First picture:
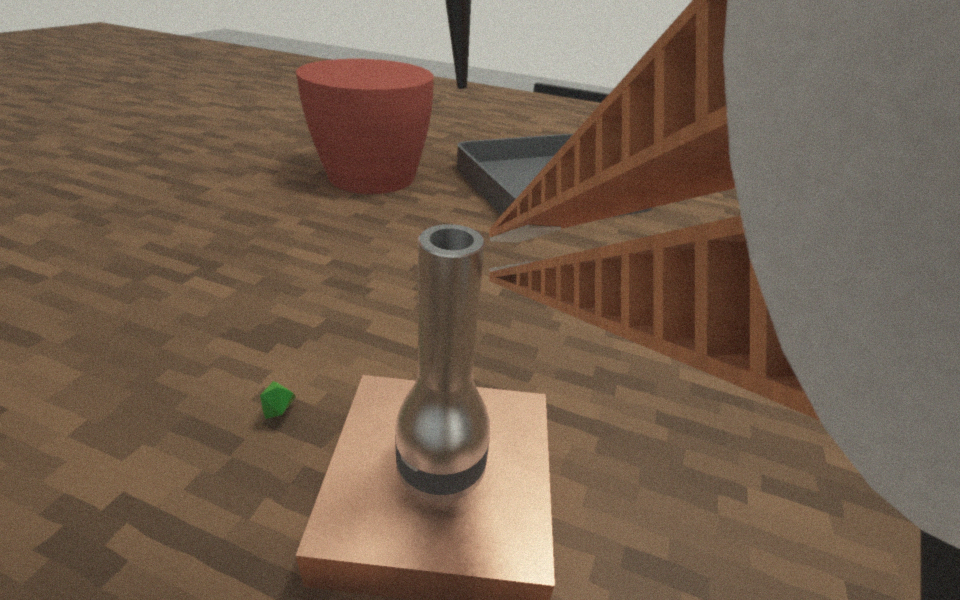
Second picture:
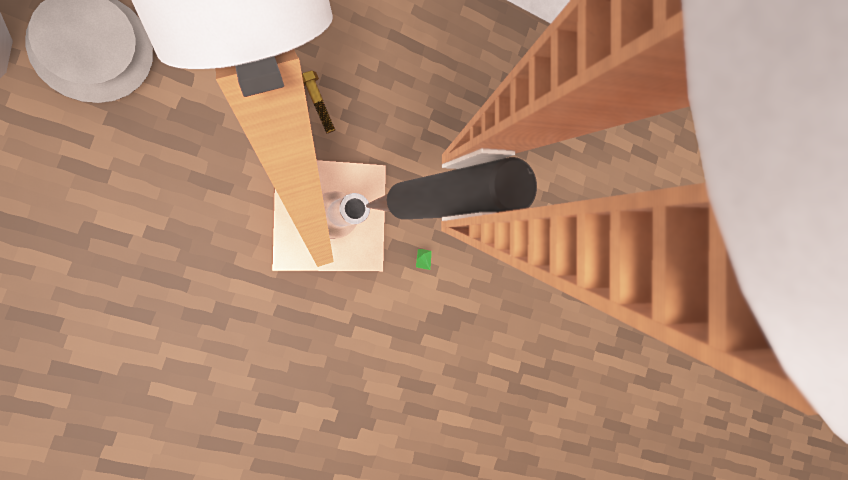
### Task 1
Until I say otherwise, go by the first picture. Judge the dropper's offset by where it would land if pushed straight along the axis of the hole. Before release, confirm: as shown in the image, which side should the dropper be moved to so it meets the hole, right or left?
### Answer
Left

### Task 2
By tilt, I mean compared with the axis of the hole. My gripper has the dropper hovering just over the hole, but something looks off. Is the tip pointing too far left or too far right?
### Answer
Too far right.

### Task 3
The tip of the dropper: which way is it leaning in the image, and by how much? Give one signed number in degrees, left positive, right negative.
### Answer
-6°
